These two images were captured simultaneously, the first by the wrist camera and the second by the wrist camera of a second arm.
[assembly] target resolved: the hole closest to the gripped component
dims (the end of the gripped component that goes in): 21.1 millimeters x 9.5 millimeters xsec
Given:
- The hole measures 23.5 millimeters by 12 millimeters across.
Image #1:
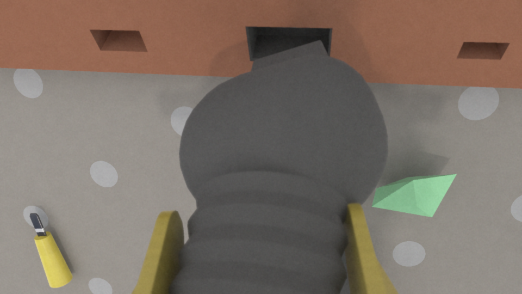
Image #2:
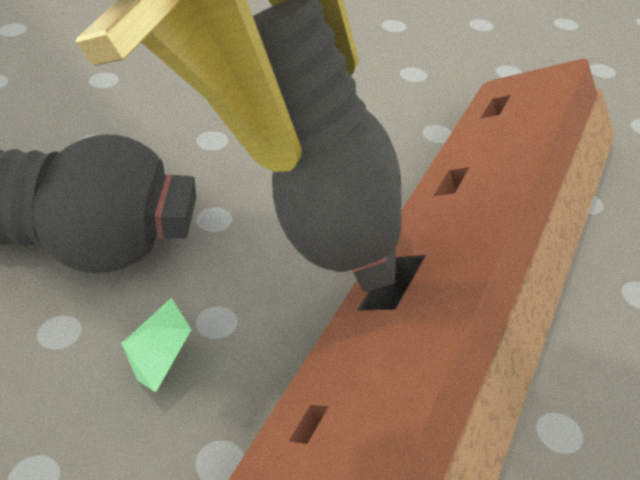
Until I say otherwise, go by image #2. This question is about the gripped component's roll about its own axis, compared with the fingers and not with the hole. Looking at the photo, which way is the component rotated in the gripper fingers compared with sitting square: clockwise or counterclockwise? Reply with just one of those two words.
counterclockwise
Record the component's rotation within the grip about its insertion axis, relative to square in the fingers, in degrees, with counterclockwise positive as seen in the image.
+25°
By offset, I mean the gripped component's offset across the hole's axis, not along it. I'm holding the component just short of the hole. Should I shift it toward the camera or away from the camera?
I should shift it away from the camera.
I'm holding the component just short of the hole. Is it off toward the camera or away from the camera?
It's off toward the camera.
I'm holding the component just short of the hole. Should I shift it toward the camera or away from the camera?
I should shift it away from the camera.
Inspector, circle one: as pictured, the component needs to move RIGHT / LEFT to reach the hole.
Right
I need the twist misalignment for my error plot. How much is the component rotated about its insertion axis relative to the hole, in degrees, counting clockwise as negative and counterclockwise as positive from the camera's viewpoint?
24°
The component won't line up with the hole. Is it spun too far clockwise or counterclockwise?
It's spun 24° too far counterclockwise.
